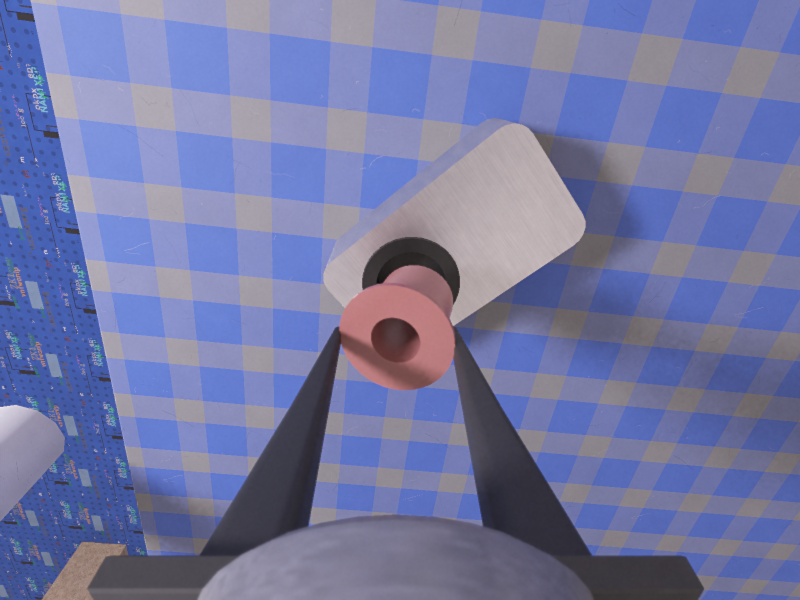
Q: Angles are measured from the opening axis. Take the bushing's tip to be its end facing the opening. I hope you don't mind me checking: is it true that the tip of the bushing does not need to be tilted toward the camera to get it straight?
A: No

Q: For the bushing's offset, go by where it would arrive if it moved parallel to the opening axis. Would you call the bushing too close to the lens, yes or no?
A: Yes

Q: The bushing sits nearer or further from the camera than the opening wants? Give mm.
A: Nearer, 3.7 mm.

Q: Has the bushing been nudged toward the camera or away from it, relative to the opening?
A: Toward it

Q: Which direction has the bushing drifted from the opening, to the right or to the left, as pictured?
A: It has drifted to the right.

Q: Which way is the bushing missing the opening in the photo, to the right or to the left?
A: It's missing it to the right.

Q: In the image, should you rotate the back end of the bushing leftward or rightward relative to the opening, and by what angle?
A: Rightward, 15°

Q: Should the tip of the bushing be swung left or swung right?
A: It should be swung left.

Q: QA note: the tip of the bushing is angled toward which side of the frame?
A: Right
